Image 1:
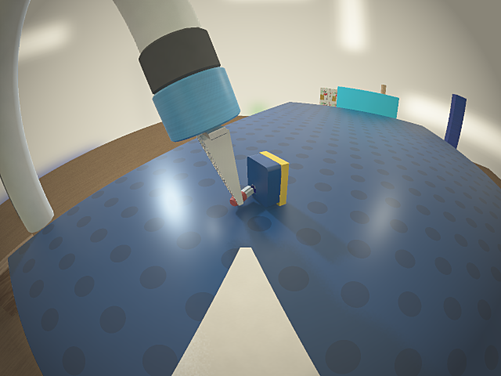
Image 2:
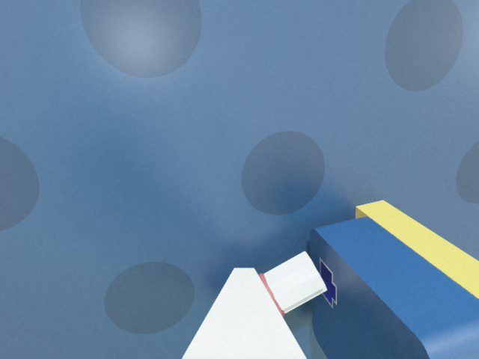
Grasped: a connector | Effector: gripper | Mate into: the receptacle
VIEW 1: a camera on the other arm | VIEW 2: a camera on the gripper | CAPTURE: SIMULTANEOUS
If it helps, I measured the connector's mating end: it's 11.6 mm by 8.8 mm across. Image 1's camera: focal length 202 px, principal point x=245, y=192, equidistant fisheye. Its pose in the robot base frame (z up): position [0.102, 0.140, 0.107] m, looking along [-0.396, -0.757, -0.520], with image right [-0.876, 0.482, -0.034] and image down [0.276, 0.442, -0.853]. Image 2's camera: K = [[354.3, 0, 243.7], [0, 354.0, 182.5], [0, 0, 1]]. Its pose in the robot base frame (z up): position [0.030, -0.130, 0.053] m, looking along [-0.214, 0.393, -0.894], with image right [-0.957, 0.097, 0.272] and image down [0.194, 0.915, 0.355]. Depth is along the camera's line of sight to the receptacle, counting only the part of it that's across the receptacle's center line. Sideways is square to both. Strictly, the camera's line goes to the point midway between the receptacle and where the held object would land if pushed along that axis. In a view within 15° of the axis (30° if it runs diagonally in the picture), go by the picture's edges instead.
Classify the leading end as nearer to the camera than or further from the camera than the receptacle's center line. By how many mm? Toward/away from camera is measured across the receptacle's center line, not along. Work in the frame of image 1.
further, 4.6 mm
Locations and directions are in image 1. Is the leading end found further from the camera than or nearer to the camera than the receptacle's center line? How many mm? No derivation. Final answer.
further, 4.6 mm
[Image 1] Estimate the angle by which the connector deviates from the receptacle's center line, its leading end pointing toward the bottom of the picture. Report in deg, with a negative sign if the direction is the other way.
-16
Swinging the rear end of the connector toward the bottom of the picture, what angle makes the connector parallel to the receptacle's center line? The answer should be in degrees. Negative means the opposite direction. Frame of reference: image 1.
-16
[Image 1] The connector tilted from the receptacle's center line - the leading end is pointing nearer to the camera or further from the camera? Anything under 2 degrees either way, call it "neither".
further
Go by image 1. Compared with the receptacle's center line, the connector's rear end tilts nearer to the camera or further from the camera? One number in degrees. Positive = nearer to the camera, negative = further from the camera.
16
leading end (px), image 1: x=250, y=189
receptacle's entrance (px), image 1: x=253, y=189
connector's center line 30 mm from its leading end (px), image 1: x=235, y=201
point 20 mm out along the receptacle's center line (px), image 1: x=239, y=193
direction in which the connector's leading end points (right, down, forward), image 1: [0.63, -0.48, 0.61]
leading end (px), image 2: x=316, y=270
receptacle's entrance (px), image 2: x=326, y=282
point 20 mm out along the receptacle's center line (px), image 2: x=265, y=299
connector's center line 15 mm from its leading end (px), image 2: x=273, y=293
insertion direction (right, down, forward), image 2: [0.96, -0.19, 0.21]
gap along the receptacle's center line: 2.5 mm
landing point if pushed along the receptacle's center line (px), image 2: x=323, y=268
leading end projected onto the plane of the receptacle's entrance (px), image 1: x=251, y=189
